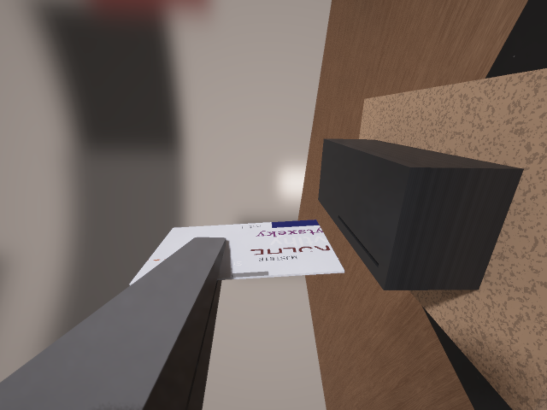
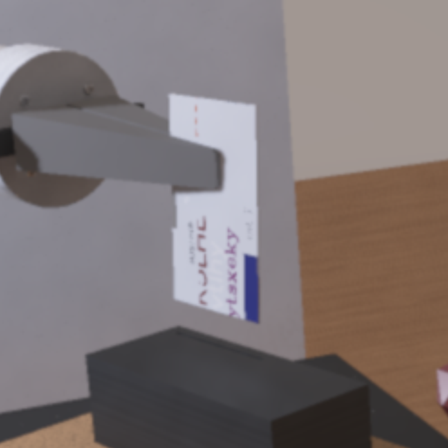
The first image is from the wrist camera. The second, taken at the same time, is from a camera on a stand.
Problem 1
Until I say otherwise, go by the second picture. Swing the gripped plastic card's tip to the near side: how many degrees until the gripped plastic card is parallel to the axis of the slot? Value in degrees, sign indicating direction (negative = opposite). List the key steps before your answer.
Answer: If it were straight, the gripped plastic card would be seen about 73° from end-on
It's seen about 75° from end-on
Its tail end leans 75 - 73 = 2° to the far side, so its tip points to the near side
Answer: -2

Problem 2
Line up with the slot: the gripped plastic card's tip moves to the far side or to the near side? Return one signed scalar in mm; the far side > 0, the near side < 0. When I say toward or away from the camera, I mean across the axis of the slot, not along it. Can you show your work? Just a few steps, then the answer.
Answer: The second picture: tip at (216, 311), slot at (218, 345)
The first picture: tip at (327, 240), slot at (354, 236)
Let g be the gap along the axis, d the offset away from the second picture's camera, and s the offset to the right in the second picture
s ≈ 0.3 mm
In the second picture it looks 13.9 mm out along the axis: 0.95 g + 0.31 d = 13.9
In the first picture it looks 2.4 mm across the axis (down is positive): 0.9 d + 0.44 s = 2.4
Solving: g = 13.8 mm, d = 2.5 mm
Answer: -2.5
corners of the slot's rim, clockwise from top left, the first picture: (338, 215), (378, 263), (377, 267), (338, 218)
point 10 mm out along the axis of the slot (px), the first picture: (334, 236)
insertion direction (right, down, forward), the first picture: [1.00, 0.01, 0.04]
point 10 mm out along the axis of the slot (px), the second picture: (216, 322)
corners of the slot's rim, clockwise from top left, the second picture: (176, 333), (179, 332), (262, 358), (259, 359)
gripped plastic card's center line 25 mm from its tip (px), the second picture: (214, 251)
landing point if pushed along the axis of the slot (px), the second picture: (218, 343)
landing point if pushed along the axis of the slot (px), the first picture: (355, 240)

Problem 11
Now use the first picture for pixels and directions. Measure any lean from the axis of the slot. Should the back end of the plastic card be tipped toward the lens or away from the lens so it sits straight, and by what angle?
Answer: Toward the lens, 2°
